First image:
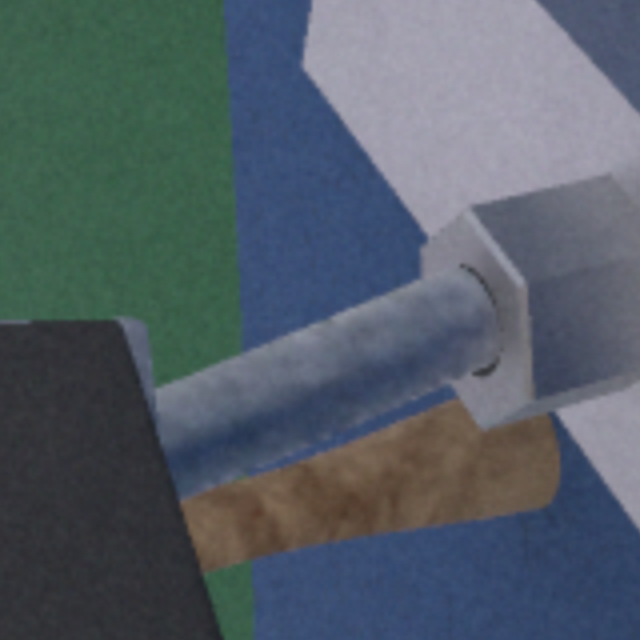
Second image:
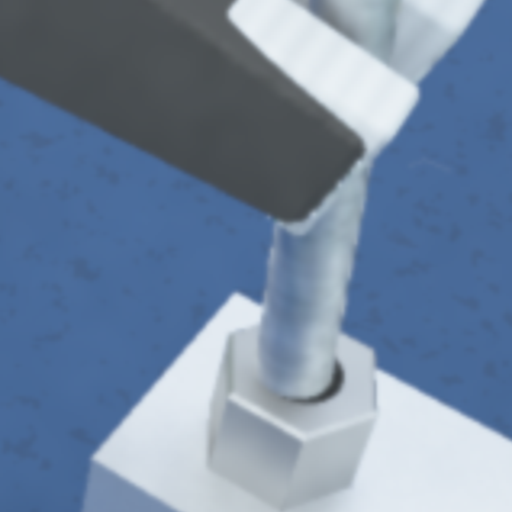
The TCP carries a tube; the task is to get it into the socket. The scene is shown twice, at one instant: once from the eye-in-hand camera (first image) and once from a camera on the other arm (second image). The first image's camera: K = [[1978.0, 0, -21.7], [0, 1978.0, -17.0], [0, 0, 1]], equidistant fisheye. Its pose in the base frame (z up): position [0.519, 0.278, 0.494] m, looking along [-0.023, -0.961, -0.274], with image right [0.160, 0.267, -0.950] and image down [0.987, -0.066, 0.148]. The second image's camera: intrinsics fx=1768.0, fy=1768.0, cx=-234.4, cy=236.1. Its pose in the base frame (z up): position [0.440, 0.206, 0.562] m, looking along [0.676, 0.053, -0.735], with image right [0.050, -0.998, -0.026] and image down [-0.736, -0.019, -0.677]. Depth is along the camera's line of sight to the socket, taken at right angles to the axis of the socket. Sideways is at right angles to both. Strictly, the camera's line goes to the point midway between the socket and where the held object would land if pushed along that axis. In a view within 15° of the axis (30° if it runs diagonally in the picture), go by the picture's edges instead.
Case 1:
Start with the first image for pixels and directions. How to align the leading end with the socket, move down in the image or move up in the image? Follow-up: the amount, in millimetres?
0 mm
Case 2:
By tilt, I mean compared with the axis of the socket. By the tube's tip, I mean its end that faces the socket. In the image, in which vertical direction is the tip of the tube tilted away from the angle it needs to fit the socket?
Up
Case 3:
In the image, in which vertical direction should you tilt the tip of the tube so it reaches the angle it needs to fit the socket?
Down
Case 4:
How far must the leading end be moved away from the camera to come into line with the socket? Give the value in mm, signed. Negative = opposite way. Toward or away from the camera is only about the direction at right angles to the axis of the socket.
1
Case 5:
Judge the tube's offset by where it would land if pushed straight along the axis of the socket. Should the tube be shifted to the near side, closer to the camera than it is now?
No
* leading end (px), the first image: x=469, y=315
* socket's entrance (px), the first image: x=471, y=321
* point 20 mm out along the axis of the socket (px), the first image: x=190, y=389
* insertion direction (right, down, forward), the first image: [0.95, -0.15, 0.27]
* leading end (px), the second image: x=292, y=371
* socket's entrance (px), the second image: x=302, y=371
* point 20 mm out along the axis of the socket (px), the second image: x=349, y=222
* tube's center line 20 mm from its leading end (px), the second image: x=321, y=198
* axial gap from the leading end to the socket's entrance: 1 mm
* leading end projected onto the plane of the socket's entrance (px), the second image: x=291, y=376
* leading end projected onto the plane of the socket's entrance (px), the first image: x=478, y=313
